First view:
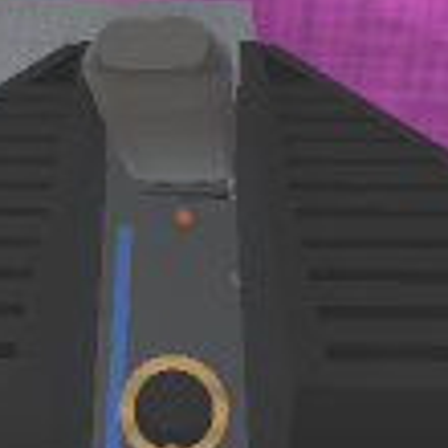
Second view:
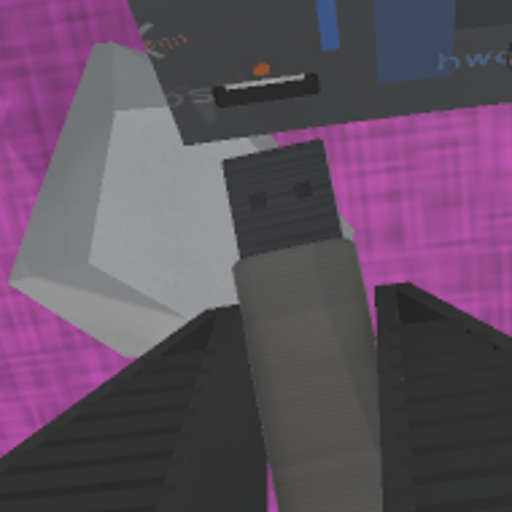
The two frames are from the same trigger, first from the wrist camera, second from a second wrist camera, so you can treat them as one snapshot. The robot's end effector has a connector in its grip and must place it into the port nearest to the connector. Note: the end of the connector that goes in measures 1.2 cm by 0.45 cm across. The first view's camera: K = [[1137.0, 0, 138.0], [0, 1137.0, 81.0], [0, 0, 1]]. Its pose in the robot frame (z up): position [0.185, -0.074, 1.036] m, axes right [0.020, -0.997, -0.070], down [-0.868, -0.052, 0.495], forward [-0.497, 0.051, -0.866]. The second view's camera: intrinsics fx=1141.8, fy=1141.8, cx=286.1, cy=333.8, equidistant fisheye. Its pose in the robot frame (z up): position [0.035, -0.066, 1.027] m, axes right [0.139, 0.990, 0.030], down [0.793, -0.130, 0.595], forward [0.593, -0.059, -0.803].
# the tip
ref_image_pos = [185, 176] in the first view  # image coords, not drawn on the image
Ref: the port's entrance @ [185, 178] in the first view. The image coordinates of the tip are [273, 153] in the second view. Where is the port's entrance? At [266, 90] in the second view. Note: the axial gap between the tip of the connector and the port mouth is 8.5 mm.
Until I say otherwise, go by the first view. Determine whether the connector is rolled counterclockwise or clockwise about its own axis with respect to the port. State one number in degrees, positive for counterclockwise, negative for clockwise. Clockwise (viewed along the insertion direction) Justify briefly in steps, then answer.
Across its tip, its midline runs from [141, 177] to [229, 176]
Matched to the port, that would run from [141, 174] to [229, 179]
So it's rolled about 3° counterclockwise
So: 3
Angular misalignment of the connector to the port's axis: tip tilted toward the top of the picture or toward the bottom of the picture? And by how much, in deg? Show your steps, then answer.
Tip at [185, 176]
50 mm back along its center line: [154, 51]
If it were straight, that would be at [183, 164]
The difference has a component of 113.4 px toward the top of the picture
At about 10.65 px/mm, that's 113.4 / 10.65 = 10.6 mm
Its rear end leans asin(10.6 / 50) = 12° that way, so its tip points toward the bottom of the picture
So: Down, 12°
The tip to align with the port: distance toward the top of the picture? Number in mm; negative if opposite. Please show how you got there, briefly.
Tip at [185, 176], port at [185, 178]
Gap along the axis ≈ 8.5 mm
Pushed straight in, it lands at [185, 178]
Its miss has a component of 0.0 px toward the top of the picture
Scale that way ≈ 6.99 px/mm
Offset = 0.0 / 6.99 = 0.0 mm
So: 0.0
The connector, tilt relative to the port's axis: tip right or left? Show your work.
Tip at [185, 176]
50 mm back along its center line: [154, 51]
If it were straight, that would be at [183, 164]
The difference has a component of 29.1 px left
At about 10.69 px/mm, that's 29.1 / 10.69 = 2.7 mm
Its rear end leans asin(2.7 / 50) = 3° that way, so its tip points right
So: Right
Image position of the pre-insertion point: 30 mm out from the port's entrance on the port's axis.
[185, 172]
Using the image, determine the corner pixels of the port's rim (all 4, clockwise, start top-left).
[142, 157], [231, 162], [229, 199], [140, 194]
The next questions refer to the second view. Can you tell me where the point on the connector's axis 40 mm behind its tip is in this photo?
[339, 491]
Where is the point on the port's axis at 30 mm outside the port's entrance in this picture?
[293, 326]
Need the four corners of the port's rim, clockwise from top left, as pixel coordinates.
[210, 87], [317, 72], [320, 93], [217, 108]
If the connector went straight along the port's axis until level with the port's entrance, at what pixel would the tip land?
[266, 90]
